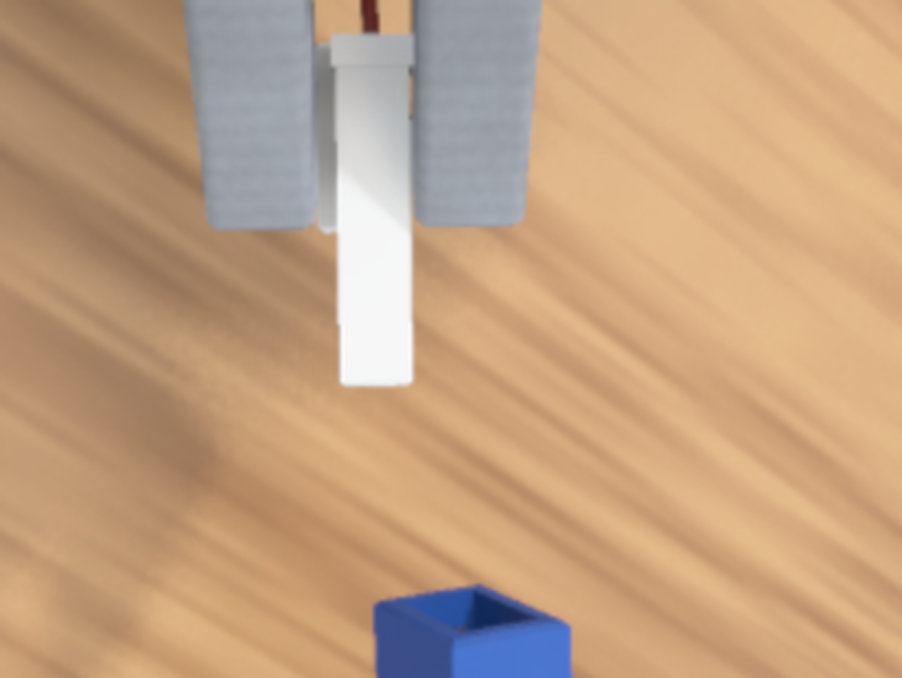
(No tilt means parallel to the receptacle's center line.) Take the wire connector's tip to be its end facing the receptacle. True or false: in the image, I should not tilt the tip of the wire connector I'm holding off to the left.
True
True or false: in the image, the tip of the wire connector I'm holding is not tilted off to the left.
False
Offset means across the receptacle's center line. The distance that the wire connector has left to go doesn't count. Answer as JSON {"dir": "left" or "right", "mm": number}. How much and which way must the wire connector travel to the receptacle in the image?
{"dir": "right", "mm": 6}
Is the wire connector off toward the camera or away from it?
away
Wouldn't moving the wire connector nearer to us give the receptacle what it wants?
Yes
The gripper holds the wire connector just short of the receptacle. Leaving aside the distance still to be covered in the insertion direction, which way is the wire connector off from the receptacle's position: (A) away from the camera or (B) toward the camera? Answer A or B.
A
